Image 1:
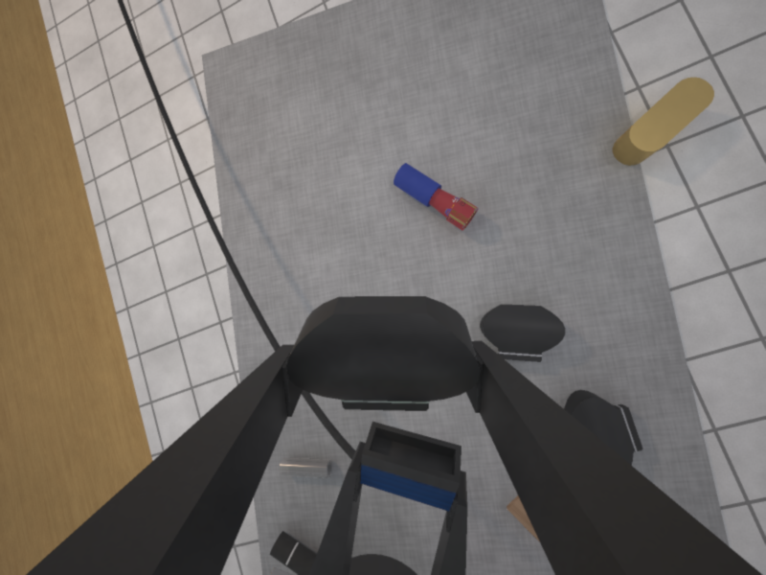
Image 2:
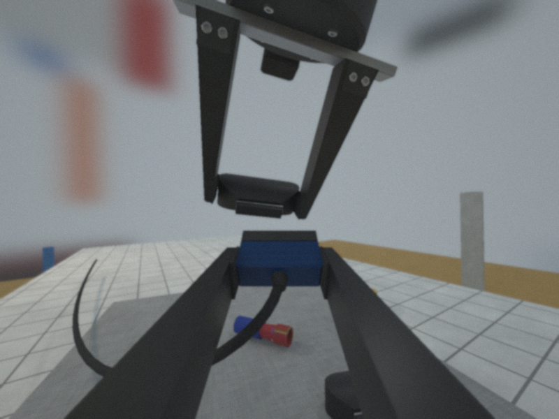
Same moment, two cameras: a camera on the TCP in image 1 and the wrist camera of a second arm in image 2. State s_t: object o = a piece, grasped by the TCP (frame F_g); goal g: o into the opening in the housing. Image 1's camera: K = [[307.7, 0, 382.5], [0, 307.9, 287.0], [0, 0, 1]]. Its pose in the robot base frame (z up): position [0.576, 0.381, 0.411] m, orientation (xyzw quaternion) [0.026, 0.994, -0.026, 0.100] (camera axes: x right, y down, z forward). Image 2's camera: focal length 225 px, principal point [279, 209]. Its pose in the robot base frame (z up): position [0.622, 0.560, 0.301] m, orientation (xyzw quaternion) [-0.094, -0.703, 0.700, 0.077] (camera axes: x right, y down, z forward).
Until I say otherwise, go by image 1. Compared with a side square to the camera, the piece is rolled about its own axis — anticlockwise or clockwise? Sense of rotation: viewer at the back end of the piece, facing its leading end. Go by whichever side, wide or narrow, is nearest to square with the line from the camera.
Clockwise
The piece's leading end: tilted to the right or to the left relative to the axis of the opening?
Right
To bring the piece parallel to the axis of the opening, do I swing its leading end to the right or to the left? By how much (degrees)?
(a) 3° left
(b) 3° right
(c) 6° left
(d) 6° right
c
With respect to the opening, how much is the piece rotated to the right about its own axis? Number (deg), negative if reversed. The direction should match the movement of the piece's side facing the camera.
11
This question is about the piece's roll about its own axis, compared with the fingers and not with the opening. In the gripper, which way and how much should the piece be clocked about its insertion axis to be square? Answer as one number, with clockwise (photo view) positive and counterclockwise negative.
-4°
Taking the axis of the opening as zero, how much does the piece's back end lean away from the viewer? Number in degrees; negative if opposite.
2
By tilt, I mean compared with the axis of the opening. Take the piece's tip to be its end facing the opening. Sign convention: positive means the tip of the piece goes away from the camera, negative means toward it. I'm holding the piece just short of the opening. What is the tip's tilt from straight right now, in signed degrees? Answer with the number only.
-2
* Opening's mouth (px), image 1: [412, 449]
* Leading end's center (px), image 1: [385, 402]
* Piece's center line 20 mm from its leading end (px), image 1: [383, 361]
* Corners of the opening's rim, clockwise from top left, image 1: [376, 427], [455, 449], [454, 475], [369, 450]
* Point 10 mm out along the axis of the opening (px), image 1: [415, 435]
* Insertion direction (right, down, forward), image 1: [-0.06, 0.84, 0.54]
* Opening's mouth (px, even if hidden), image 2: [279, 241]
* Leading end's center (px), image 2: [259, 212]
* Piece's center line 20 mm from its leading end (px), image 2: [258, 197]
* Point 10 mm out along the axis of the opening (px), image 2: [279, 229]
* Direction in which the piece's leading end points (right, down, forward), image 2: [0.11, 0.53, -0.84]
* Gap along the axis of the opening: 26.2 mm
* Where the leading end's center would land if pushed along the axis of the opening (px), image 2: [255, 239]
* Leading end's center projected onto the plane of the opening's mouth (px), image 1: [381, 443]
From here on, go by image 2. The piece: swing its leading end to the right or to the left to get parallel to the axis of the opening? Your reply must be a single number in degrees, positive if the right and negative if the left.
-6
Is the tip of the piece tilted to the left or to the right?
The tip is tilted to the right.
